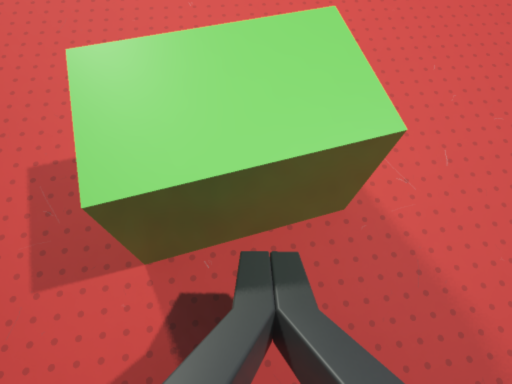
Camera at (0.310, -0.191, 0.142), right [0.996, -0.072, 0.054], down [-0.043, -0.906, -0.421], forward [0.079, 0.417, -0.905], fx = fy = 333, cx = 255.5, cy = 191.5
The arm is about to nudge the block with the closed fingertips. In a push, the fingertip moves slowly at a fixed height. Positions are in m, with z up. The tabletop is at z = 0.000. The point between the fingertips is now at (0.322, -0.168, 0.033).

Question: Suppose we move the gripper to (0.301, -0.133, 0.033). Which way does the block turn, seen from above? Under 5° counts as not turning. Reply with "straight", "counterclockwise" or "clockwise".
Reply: clockwise

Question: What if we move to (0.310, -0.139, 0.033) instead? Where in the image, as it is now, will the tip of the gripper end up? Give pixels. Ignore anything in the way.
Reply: (228, 188)
